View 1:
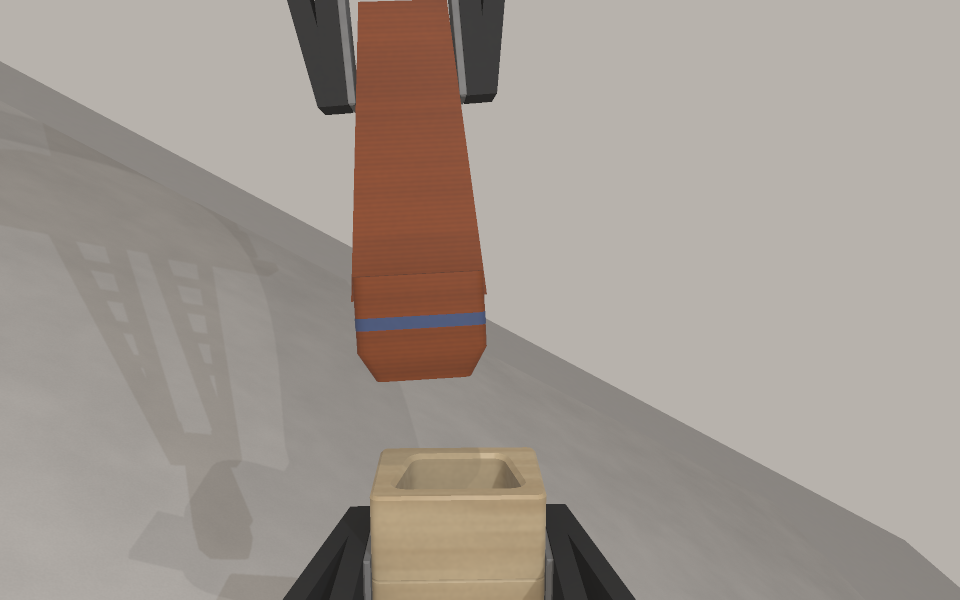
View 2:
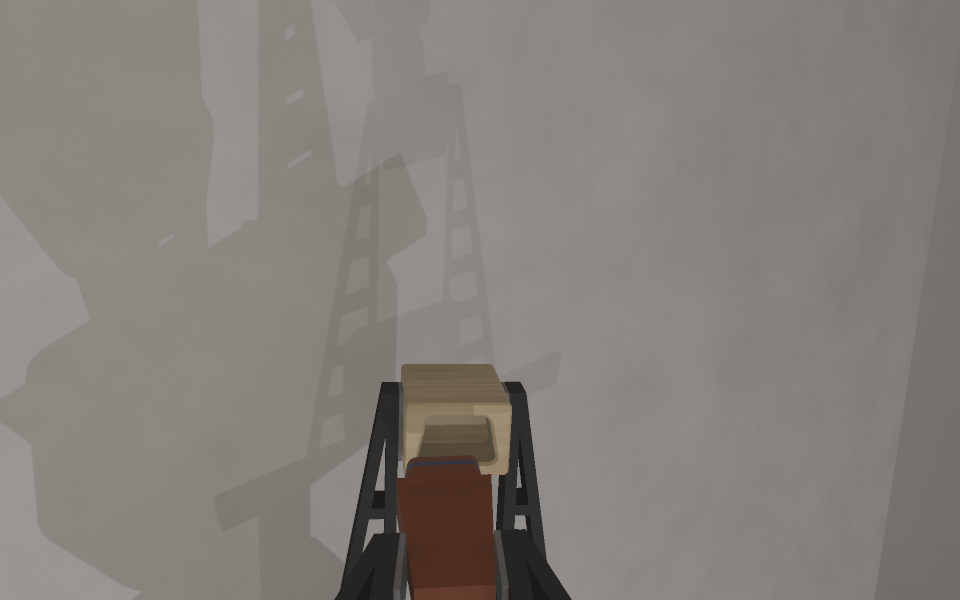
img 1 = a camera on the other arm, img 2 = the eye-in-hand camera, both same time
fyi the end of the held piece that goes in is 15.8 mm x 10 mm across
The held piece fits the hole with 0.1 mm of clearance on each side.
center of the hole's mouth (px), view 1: (458, 469)
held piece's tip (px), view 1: (424, 373)
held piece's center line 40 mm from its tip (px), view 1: (405, 53)
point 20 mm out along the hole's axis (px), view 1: (457, 322)
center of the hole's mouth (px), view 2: (457, 440)
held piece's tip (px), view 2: (442, 475)
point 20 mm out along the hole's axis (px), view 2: (469, 486)
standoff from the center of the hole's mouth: 13.5 mm
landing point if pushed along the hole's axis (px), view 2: (436, 444)
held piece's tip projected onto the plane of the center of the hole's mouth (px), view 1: (425, 472)

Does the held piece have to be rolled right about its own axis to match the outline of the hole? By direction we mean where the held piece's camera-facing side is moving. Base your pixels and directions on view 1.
no

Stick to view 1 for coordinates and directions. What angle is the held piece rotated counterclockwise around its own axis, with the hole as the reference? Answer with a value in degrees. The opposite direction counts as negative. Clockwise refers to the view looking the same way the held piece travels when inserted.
3

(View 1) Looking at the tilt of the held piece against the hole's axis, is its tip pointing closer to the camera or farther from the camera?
closer

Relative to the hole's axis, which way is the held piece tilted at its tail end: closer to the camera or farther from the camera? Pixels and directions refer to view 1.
farther

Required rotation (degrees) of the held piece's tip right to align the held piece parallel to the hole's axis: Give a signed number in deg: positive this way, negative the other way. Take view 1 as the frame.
-3

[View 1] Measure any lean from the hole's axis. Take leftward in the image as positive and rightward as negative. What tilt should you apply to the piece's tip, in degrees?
3°

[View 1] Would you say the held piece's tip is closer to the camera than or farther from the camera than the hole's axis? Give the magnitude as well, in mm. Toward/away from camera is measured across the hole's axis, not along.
closer, 0.8 mm

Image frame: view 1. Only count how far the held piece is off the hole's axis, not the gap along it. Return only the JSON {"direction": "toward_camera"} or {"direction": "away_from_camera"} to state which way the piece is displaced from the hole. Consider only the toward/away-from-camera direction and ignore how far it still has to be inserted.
{"direction": "toward_camera"}
